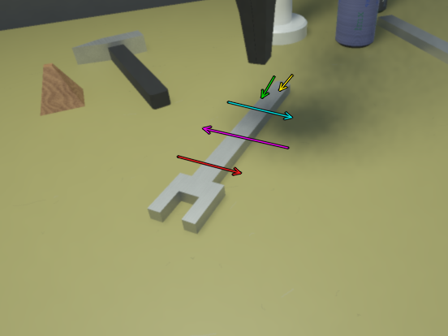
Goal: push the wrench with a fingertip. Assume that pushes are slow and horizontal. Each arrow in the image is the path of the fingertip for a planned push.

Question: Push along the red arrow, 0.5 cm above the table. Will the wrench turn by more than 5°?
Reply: Yes
